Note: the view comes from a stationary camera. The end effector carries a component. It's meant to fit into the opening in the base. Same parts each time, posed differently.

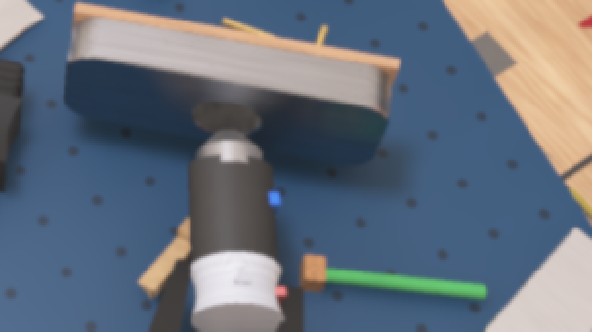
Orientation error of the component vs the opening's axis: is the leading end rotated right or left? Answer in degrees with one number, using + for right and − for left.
-9

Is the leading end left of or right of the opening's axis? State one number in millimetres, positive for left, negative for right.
-1.5

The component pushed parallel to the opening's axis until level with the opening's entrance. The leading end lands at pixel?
(229, 121)

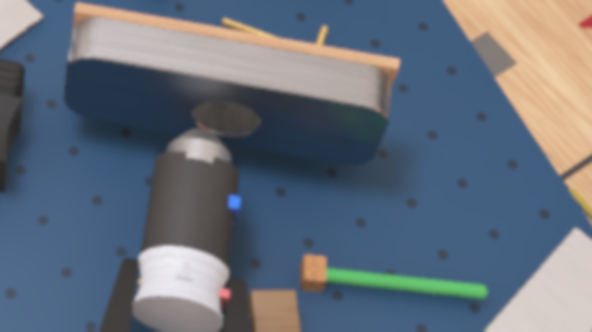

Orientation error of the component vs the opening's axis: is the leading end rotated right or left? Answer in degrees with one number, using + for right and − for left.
0

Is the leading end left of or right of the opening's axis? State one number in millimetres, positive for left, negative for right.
8.6

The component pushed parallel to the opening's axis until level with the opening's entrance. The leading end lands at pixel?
(204, 114)

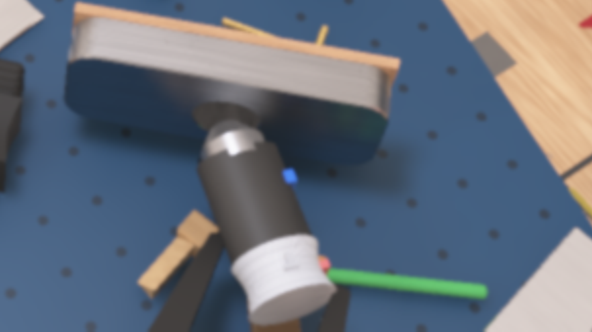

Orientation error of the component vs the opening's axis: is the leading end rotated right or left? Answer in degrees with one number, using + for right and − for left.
-26

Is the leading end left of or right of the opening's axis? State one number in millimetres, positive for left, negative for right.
0.4

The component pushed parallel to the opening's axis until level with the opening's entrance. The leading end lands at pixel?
(224, 121)
